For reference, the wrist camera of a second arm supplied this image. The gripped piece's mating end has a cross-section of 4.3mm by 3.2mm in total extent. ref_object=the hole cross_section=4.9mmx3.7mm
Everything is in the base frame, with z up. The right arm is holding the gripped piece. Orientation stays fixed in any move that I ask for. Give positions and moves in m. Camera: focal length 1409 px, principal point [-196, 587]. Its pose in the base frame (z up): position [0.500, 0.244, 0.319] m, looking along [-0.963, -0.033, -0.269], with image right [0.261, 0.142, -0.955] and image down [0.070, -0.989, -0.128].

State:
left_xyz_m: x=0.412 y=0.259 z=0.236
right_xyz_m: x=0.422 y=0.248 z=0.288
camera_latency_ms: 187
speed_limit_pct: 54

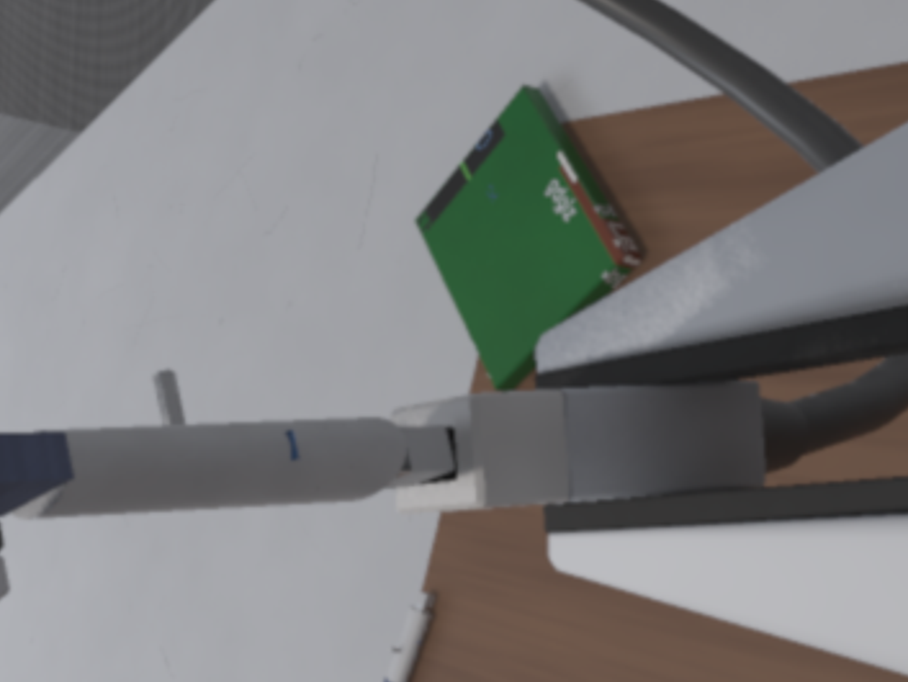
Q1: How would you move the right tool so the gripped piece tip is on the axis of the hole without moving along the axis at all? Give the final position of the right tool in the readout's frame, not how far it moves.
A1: x=0.422 y=0.248 z=0.288
